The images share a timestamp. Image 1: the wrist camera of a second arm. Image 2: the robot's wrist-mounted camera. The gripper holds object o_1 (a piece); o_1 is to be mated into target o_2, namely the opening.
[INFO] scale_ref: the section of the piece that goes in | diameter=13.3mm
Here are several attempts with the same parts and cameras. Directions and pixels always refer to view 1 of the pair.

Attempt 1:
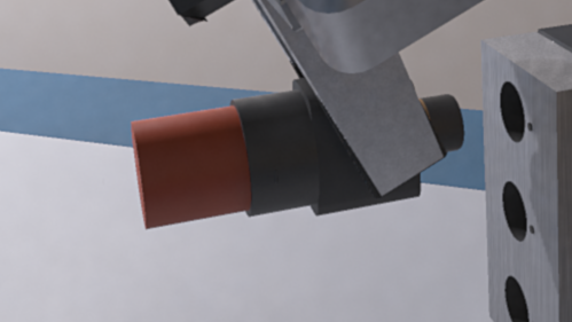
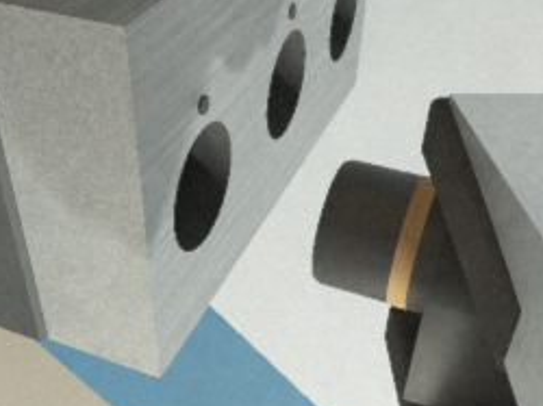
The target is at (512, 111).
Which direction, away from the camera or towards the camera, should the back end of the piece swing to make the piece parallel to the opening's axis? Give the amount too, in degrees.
0°
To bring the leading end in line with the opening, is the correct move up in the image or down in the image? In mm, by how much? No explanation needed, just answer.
0.0 mm
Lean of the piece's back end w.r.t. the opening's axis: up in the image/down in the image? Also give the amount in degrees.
0°
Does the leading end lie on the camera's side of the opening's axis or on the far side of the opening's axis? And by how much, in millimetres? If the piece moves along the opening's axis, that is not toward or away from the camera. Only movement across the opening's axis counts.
0.0 mm
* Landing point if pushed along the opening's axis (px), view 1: (512, 111)

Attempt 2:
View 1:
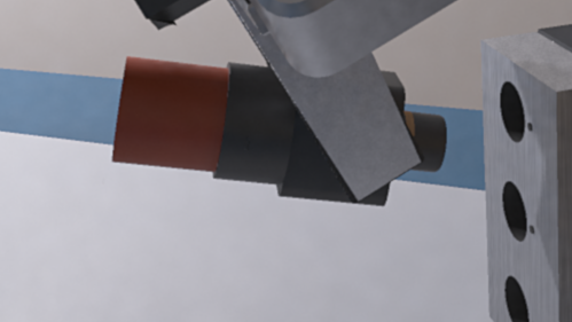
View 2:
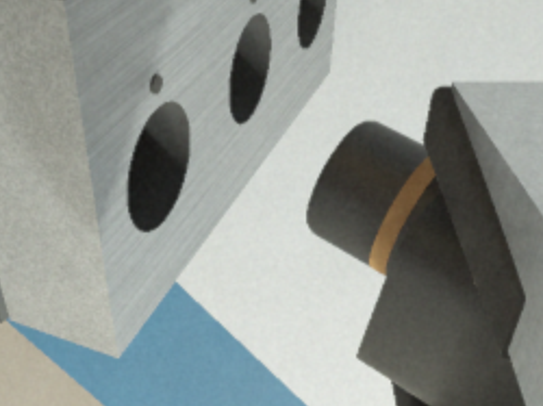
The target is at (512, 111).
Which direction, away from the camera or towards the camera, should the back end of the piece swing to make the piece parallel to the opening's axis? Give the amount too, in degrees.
Towards, 2°
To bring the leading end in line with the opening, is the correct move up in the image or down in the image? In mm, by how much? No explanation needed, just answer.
Up, 4.4 mm
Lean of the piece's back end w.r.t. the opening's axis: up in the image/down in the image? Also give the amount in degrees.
Up, 15°
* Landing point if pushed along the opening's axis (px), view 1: (515, 130)

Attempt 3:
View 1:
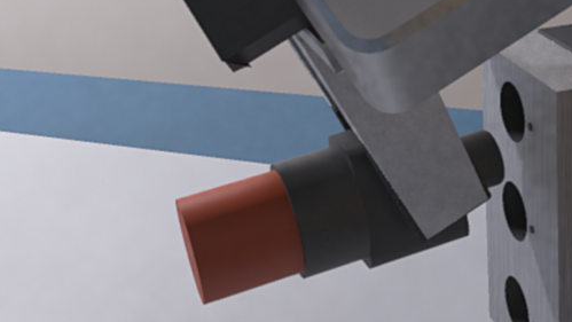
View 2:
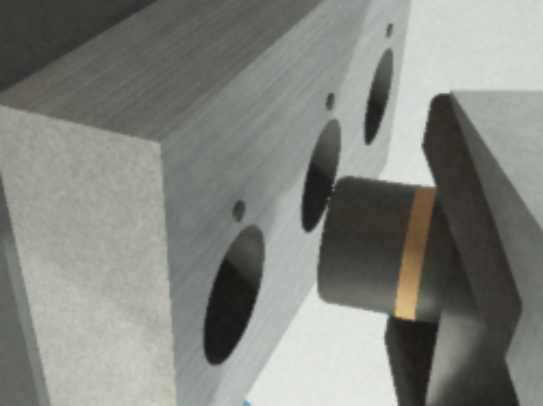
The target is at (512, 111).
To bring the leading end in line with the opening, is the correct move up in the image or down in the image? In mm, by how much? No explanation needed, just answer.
Up, 9.4 mm
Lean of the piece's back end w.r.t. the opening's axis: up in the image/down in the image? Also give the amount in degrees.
Down, 7°
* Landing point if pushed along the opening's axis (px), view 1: (518, 151)

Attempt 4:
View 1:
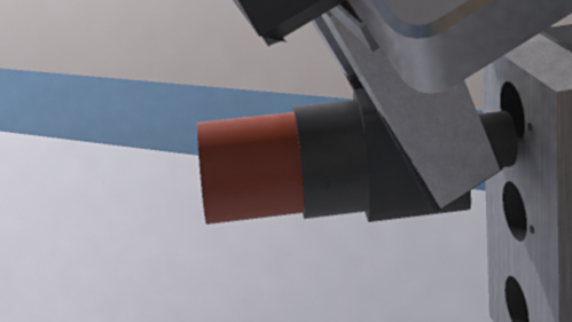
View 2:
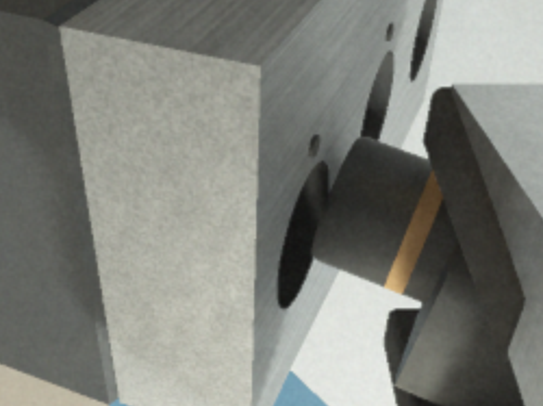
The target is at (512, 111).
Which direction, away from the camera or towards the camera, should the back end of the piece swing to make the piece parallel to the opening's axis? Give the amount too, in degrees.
Towards, 8°
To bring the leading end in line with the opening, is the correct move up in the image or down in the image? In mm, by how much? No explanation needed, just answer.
Up, 6.0 mm
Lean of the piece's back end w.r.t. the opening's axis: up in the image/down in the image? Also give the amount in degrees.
Up, 3°
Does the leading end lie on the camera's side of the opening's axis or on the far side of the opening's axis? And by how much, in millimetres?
Far side, 1.9 mm
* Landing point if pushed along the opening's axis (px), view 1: (514, 137)

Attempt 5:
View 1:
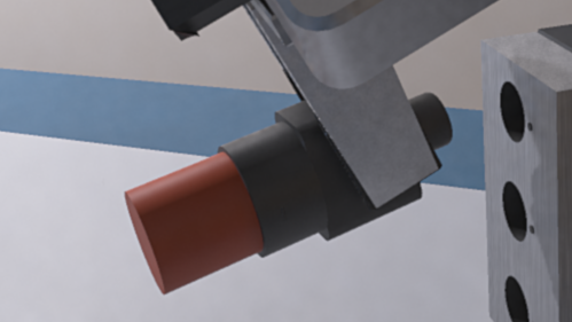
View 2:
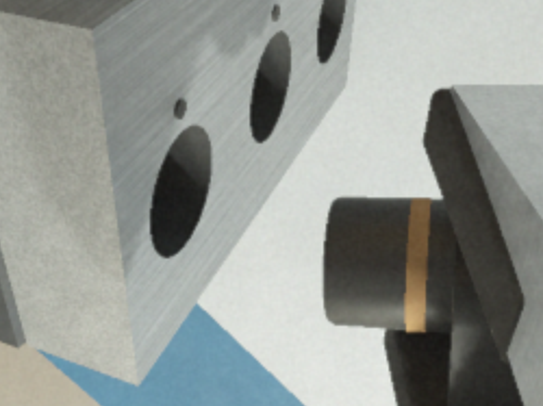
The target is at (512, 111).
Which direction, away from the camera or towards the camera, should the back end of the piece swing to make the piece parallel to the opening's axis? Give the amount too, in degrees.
Away, 4°
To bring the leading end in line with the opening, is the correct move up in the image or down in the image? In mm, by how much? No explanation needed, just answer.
Down, 1.6 mm
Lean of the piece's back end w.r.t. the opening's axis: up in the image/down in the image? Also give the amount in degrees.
Down, 12°
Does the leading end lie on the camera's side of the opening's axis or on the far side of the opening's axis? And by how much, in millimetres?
Far side, 3.1 mm
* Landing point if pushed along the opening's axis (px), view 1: (506, 106)

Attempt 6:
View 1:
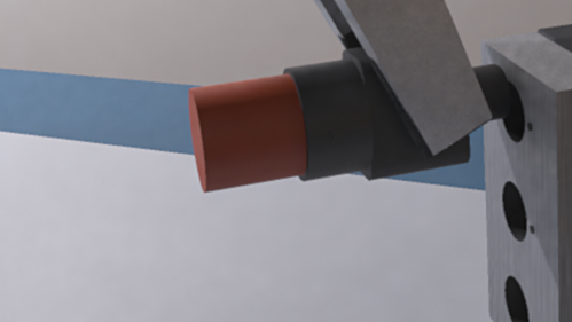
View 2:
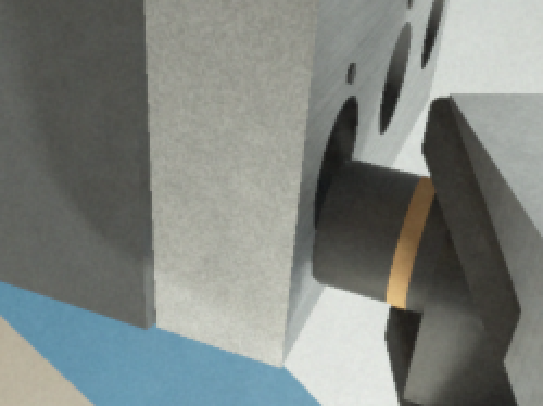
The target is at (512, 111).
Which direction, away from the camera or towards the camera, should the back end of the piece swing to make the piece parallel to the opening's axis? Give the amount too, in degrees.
0°
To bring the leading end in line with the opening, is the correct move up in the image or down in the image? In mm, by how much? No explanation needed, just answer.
Down, 5.4 mm
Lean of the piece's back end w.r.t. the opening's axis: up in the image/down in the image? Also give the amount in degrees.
0°
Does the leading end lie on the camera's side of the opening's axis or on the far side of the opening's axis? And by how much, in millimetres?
Far side, 2.3 mm
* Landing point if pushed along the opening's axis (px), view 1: (504, 90)
